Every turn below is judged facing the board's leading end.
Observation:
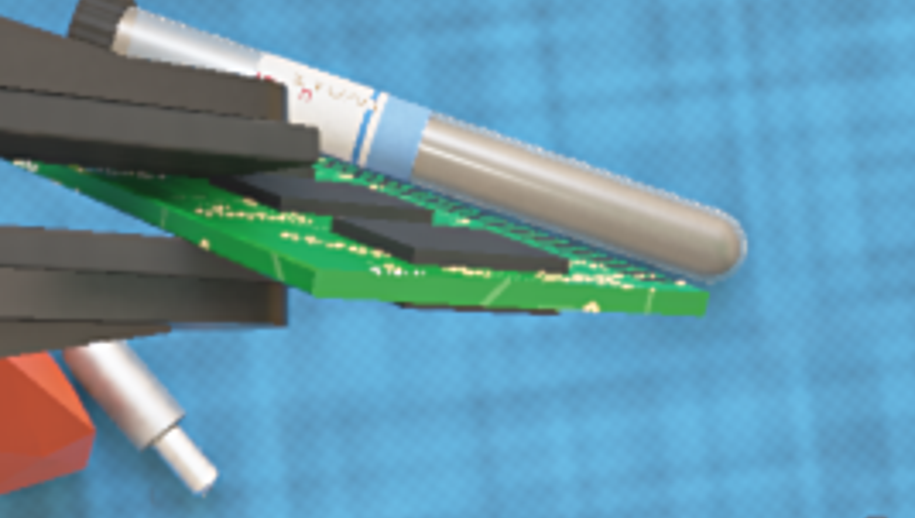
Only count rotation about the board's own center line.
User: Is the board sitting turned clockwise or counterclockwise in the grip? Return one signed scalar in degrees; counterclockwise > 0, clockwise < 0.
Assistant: 16

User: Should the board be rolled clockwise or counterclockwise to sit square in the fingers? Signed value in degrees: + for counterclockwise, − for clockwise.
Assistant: -16
